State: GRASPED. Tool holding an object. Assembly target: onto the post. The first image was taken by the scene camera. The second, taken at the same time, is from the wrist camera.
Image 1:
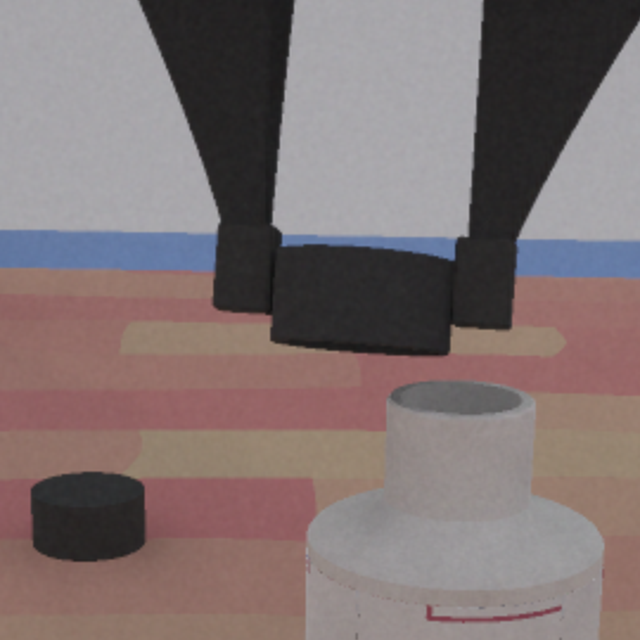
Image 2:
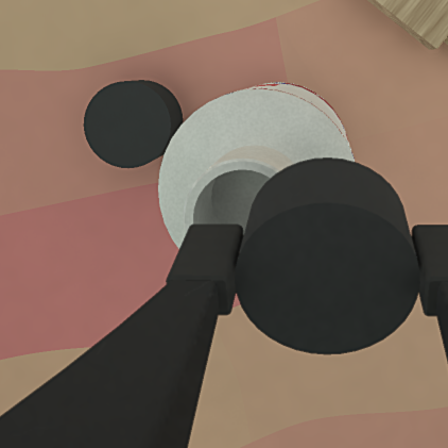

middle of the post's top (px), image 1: (461, 397)
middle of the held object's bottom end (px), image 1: (359, 348)
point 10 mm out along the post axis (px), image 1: (464, 342)
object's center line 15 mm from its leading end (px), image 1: (366, 262)
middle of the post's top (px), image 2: (242, 219)
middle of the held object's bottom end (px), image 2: (327, 227)
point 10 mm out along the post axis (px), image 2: (234, 234)
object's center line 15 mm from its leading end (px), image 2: (327, 279)
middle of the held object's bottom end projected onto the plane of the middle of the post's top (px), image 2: (327, 215)
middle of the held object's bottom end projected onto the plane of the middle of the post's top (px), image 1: (358, 392)

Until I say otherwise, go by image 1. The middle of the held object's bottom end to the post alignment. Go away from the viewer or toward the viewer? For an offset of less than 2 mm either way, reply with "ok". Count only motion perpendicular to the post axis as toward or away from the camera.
ok

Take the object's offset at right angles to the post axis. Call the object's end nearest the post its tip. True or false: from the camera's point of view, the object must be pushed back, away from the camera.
False

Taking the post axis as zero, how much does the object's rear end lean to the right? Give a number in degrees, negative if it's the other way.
2

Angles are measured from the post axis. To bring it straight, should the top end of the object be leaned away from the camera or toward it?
Lean it 17 degrees toward the camera.

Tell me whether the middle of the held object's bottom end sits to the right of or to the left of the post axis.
left

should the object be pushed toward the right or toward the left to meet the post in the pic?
toward the right

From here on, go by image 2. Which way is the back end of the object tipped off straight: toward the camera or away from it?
The back end is tipped away from the camera.

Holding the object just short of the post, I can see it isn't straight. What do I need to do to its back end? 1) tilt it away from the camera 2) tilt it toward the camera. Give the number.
2
